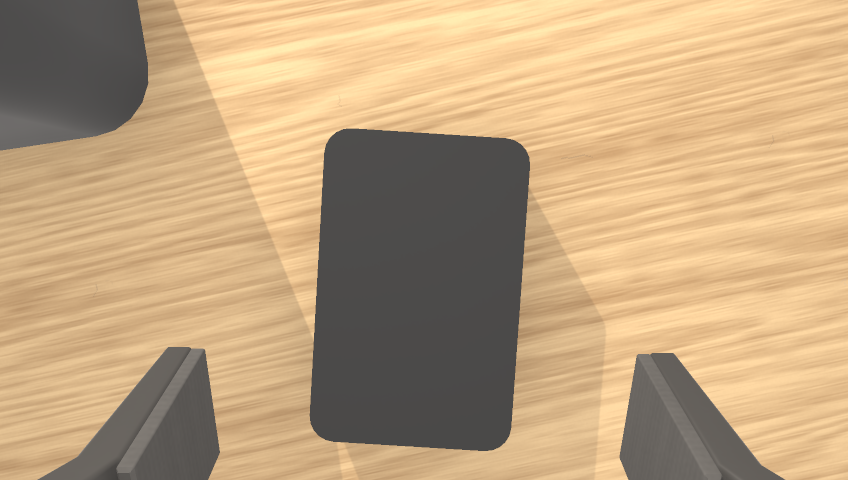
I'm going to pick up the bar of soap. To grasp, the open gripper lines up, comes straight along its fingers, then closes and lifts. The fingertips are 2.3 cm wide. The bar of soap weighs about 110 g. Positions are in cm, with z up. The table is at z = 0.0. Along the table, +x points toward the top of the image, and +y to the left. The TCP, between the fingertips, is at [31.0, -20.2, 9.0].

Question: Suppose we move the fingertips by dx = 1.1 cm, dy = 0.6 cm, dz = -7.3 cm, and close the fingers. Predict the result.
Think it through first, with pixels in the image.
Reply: Open fingertips: [274, 289] and [526, 292]
Their height above the table: 1.7 cm
Way in: clear.
The fingers overlap it by 1.4 cm from their tips.
Width at the pads: 5.7 cm
Once gripped, the pads press on it head-on.
Weight: about 110 g
Center of mass: [419, 286]
The pads can hold that.
Answer: It's held firmly, and lifts cleanly.

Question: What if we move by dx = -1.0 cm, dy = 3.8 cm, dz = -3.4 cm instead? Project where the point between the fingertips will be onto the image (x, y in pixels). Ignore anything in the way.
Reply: [260, 399]

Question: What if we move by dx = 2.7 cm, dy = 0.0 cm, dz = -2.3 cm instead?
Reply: [420, 247]

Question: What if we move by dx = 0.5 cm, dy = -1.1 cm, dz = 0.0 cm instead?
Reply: [481, 377]
